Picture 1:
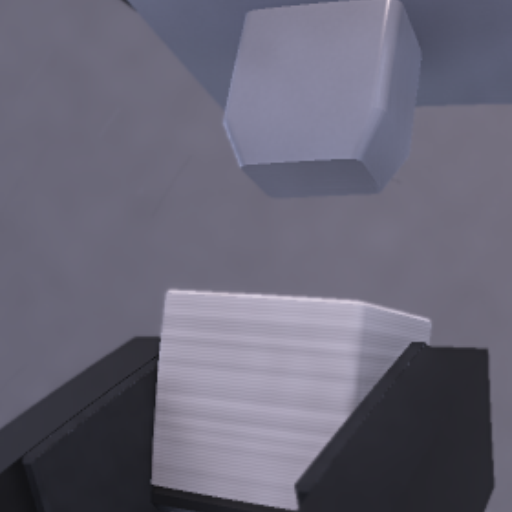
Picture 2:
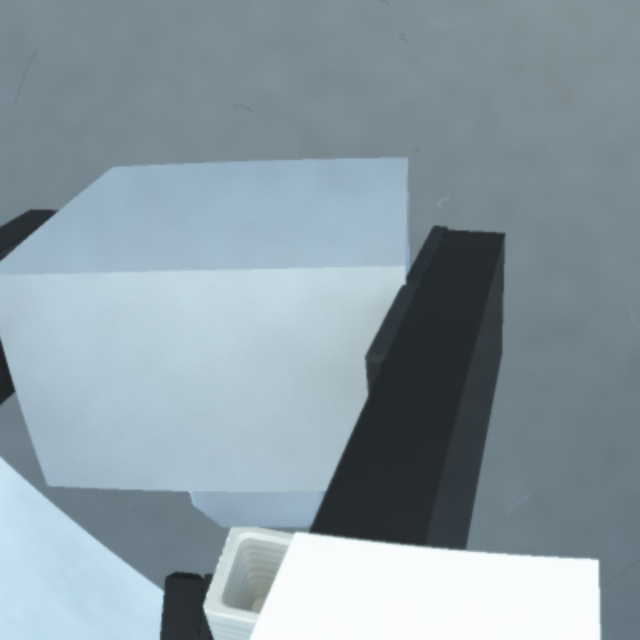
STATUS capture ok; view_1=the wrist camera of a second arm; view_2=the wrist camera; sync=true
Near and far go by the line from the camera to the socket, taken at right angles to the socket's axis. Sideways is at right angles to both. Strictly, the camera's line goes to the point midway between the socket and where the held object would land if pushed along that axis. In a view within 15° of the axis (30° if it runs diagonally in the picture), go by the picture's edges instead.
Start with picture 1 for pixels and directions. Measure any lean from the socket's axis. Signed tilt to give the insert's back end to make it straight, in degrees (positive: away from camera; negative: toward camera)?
-10°
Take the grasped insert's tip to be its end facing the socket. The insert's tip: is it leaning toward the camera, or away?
toward
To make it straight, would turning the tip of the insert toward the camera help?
No
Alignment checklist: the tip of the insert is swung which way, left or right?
right
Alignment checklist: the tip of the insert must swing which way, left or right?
left
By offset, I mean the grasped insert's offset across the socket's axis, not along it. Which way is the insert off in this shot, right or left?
It's off to the left.
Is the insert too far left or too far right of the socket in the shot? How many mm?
Left, 0.8 mm
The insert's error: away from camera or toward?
Away from the camera.
